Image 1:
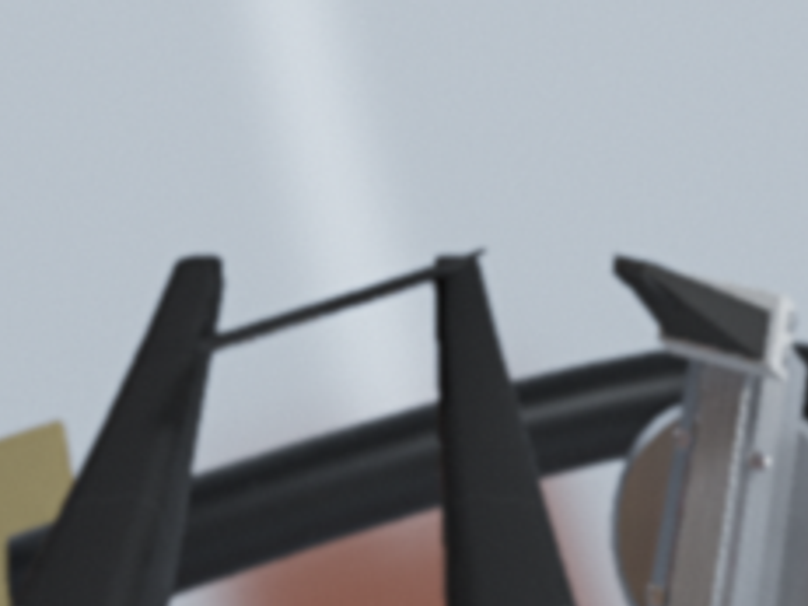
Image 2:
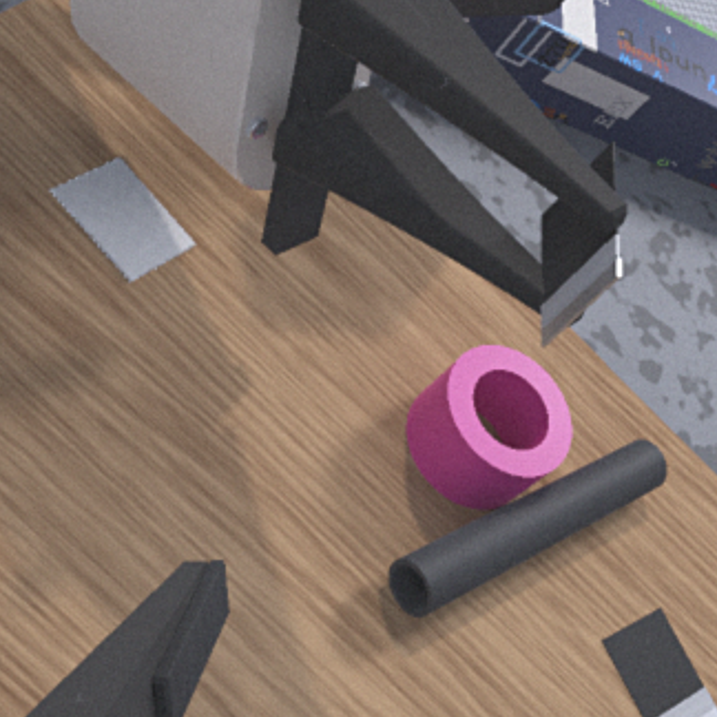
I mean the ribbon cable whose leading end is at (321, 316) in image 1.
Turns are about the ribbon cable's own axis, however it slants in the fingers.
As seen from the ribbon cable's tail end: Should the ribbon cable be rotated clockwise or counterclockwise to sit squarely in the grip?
Clockwise
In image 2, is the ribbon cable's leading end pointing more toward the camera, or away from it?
Toward
